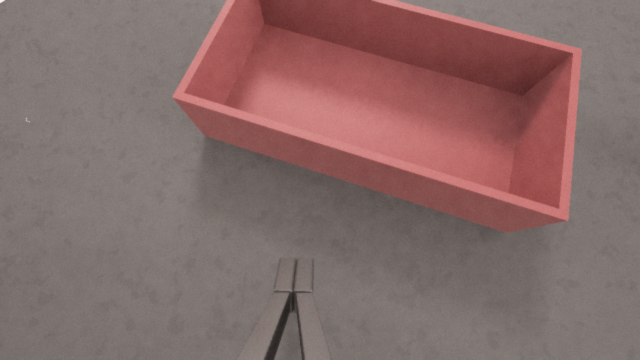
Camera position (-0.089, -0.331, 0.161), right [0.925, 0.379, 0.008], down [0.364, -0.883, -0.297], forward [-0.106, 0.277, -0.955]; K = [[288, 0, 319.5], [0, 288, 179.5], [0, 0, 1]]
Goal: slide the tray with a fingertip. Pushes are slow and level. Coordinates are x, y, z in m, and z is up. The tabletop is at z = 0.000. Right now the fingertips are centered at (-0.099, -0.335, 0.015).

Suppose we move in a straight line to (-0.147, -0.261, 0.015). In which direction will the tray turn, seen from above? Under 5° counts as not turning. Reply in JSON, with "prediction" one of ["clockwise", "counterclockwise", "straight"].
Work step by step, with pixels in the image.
The push goes from (296, 268) to (270, 111).
In the image, it goes mostly up.
The center of mass is at (374, 102).
The push's line passes left of the center of mass.
Pushing up, left of the center of mass, turns it clockwise.
Answer: {"prediction": "clockwise"}

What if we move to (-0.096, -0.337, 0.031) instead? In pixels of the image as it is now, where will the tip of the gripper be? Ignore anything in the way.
(297, 276)

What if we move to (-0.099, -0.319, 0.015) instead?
(309, 237)
